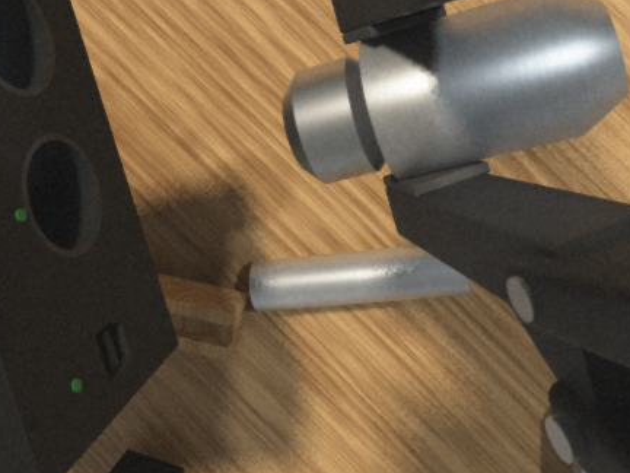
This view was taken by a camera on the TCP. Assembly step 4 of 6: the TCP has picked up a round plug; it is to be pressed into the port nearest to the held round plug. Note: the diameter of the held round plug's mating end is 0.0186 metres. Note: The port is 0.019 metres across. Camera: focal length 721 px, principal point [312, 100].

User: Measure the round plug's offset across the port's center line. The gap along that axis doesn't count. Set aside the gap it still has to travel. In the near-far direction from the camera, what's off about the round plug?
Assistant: It's too far from the camera.
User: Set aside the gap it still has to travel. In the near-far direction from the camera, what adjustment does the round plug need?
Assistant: Move it nearer the camera.
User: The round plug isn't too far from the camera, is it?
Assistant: Yes, it is.
